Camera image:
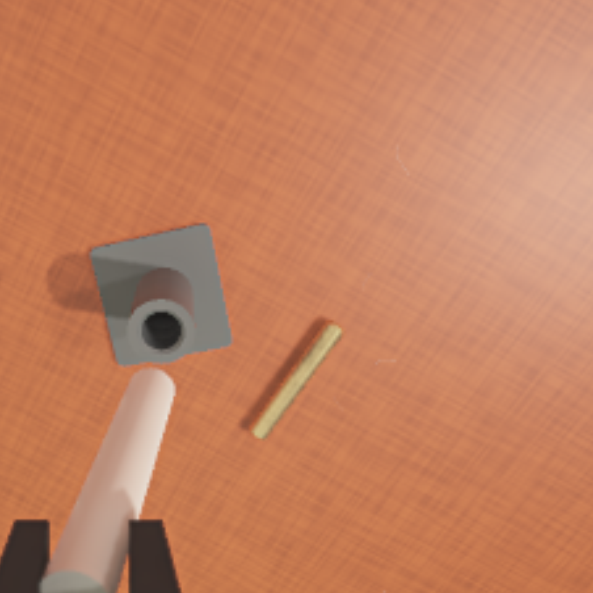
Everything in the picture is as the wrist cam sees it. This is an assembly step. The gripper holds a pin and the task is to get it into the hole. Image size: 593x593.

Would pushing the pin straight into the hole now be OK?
No. Tilt the pin's tail end 6 degrees to the right, pivoting on its leading end. Shift the pin 1.0 mm to the right and 2.0 mm nearer to the camera. Then slide it straight in.

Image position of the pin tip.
[151, 389]

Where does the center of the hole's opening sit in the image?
[160, 332]

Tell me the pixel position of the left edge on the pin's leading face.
[128, 386]

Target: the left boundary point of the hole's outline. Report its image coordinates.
[141, 330]

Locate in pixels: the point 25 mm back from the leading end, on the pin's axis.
[133, 438]

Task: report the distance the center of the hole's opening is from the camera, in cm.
21.1 cm

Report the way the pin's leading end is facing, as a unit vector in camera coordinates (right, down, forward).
[0.19, -0.34, 0.92]

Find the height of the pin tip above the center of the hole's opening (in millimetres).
37.3

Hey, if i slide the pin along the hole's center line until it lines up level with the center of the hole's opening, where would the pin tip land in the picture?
[156, 338]

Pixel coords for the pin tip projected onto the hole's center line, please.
[156, 382]
